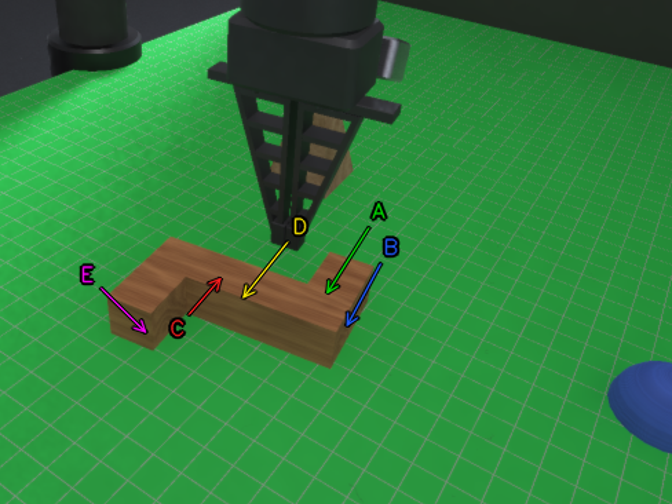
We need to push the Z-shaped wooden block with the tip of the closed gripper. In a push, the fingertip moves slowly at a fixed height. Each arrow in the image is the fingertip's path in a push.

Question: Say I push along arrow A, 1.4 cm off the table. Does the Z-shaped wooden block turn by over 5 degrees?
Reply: Yes.
